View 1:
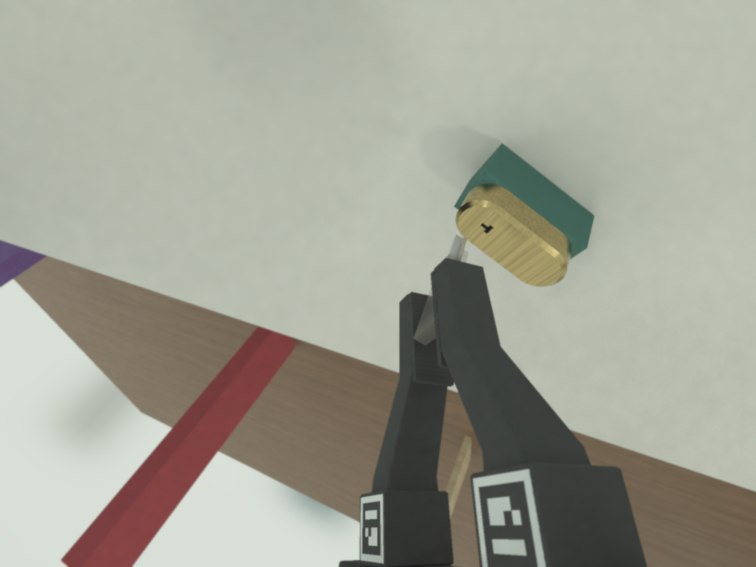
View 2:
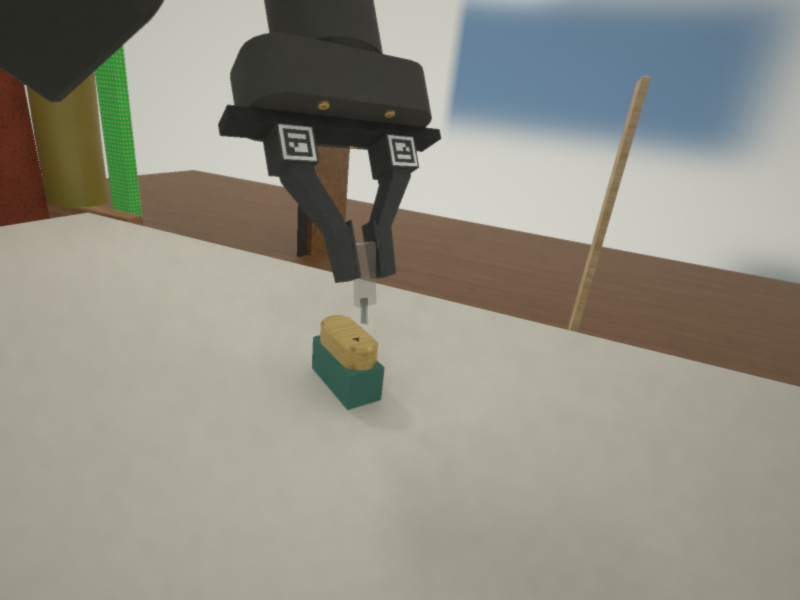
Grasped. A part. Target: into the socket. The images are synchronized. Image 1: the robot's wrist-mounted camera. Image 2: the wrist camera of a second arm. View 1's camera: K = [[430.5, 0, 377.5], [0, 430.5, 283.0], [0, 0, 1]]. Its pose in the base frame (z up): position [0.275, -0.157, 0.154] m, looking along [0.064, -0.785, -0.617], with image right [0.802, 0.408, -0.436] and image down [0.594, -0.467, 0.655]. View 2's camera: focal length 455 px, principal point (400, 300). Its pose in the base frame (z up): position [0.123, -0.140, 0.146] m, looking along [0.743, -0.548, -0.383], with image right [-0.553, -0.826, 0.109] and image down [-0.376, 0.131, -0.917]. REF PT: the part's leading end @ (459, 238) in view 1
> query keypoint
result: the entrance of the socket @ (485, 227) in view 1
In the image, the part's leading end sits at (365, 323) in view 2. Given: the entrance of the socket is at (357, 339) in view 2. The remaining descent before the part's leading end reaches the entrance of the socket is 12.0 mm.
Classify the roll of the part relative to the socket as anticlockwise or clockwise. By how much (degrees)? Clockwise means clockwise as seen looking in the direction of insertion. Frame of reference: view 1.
Hard to tell from this view: probably between 5 degrees clockwise and 24 degrees anticlockwise. I'd look again from closer, or from another side.
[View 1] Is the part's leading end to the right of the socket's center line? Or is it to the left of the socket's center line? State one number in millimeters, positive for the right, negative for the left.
-6
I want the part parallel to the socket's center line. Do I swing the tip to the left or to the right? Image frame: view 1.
right
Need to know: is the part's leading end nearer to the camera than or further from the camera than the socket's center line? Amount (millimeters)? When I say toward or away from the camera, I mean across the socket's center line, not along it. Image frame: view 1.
nearer, 1 mm
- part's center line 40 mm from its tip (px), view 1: (430, 332)
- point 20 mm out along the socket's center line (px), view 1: (468, 263)
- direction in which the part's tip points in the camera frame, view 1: [0.32, -0.70, 0.64]
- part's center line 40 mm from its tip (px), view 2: (364, 244)
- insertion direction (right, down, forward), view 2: [-0.11, 0.92, 0.38]
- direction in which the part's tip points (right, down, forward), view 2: [-0.01, 0.95, 0.32]
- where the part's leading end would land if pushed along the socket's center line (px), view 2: (363, 344)
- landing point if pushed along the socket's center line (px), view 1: (470, 217)
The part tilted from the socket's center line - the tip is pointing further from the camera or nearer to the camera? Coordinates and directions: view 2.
nearer
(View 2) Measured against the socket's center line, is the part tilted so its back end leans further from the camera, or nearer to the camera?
further
